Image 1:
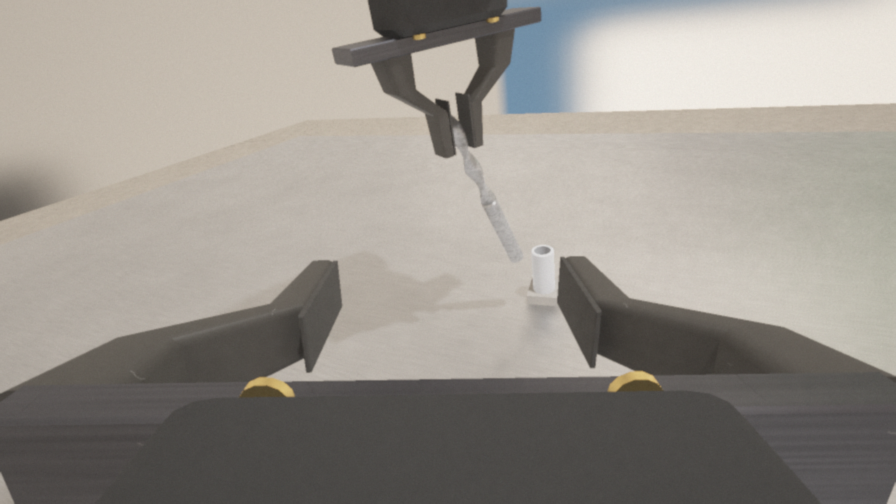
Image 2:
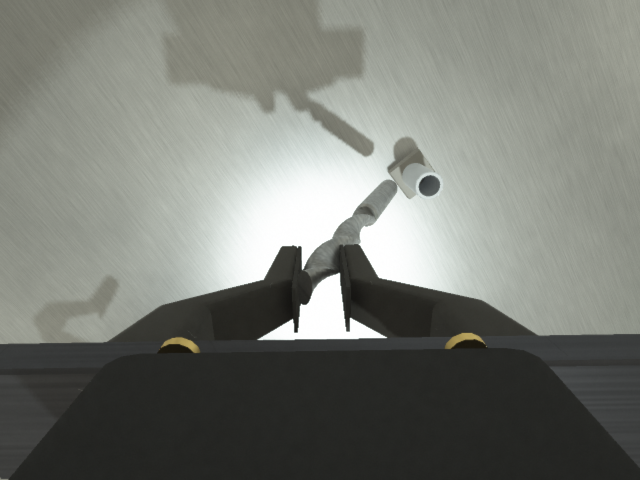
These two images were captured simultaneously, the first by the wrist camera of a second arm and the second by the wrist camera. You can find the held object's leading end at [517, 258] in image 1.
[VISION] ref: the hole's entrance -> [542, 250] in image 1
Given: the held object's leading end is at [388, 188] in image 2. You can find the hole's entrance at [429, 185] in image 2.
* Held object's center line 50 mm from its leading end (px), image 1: [484, 192]
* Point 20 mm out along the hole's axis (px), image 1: [541, 220]
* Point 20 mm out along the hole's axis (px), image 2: [443, 195]
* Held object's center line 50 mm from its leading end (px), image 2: [361, 220]
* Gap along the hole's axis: 4 mm
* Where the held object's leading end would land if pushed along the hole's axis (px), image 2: [387, 186]
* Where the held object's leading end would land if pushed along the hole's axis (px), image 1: [517, 263]
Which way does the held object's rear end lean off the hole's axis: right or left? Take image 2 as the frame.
Left
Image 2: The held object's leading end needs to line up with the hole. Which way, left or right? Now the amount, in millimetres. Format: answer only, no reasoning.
Right, 19 mm
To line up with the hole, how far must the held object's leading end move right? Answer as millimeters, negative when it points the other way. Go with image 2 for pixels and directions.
19
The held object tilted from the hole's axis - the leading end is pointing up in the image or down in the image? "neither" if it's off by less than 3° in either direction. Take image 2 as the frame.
neither
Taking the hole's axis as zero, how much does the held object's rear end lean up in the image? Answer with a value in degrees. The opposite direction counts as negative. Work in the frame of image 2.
-1
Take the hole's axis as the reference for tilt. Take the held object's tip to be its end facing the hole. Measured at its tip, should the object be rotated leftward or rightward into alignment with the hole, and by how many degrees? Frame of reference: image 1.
Leftward, 15°
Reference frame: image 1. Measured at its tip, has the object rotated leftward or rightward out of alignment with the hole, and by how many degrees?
Rightward, 15°
